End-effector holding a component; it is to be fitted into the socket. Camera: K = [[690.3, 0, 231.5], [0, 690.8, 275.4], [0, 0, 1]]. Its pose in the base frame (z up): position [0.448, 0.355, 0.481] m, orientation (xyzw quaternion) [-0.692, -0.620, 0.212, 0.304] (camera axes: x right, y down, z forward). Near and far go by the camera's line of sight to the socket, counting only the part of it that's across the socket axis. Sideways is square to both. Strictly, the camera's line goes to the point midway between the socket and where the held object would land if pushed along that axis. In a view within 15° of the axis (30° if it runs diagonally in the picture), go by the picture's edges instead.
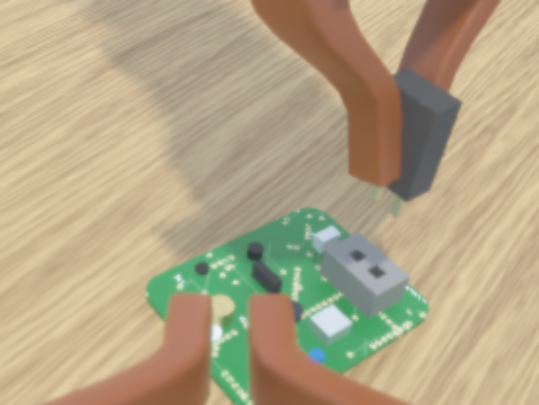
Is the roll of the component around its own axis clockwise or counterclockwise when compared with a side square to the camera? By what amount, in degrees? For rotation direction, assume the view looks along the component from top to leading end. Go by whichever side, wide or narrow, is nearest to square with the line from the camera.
Clockwise, 33°

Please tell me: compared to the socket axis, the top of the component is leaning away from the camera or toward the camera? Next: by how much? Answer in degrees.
0°

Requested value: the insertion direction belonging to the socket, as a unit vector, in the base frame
[0.00, 0.00, -1.00]

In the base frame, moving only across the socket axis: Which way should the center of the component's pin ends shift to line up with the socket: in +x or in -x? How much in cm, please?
0.0 cm

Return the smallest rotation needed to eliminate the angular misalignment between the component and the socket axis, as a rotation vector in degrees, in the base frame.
[0, 0, 0]

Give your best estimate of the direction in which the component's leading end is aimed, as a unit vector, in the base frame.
[0.01, 0.00, -1.00]
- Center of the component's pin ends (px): (385, 206)
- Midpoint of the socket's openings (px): (367, 262)
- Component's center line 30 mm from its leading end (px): (415, 110)
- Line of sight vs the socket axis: 47°
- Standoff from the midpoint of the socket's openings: 2.2 cm
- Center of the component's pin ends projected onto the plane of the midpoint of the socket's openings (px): (367, 262)
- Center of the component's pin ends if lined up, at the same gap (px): (385, 206)
